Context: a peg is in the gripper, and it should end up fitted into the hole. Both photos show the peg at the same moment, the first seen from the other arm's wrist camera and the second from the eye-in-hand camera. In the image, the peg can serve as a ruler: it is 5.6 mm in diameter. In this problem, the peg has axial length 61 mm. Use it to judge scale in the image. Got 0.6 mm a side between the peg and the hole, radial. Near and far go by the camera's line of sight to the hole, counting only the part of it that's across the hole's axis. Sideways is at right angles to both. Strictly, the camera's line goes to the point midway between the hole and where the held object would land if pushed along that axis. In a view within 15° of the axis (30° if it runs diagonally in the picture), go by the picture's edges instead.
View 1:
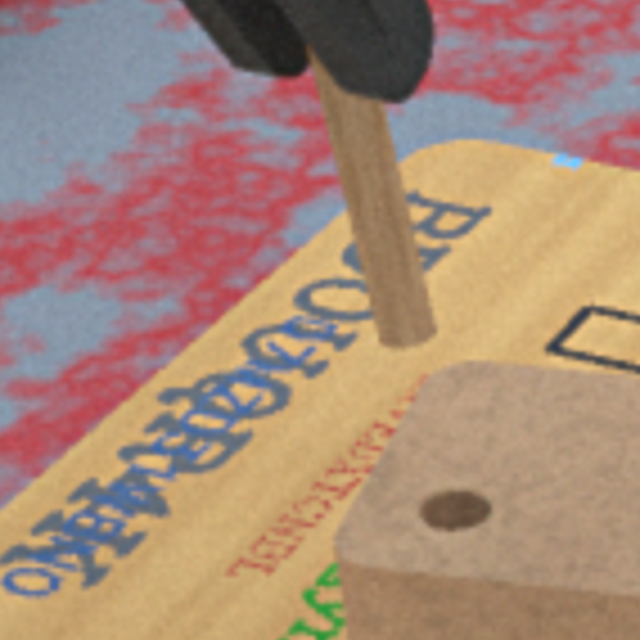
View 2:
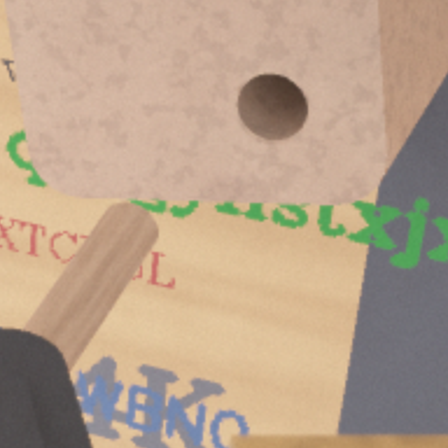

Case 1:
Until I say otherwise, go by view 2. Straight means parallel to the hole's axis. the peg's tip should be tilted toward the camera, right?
no
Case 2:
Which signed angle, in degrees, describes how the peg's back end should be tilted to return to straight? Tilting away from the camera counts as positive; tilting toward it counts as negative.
-7°
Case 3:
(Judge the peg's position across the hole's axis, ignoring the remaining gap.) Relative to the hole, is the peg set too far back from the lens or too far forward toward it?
Too far back from the lens, 11.8 mm.
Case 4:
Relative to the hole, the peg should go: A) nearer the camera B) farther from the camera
A
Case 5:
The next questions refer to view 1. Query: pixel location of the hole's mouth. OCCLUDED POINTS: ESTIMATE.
[455, 508]
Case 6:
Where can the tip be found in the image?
[408, 334]
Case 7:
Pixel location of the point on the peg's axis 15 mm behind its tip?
[374, 196]
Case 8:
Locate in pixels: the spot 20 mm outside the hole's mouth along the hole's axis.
[435, 333]
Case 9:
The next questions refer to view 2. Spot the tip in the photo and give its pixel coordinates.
[130, 227]
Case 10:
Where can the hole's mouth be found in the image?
[271, 108]
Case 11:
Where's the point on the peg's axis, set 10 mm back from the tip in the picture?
[89, 286]
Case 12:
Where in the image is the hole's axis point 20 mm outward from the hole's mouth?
[202, 198]
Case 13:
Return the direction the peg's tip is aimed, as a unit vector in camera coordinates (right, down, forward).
[0.49, -0.61, 0.63]
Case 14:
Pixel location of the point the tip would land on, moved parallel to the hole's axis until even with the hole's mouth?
[175, 171]
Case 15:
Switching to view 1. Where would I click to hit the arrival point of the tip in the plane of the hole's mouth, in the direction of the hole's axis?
[421, 442]
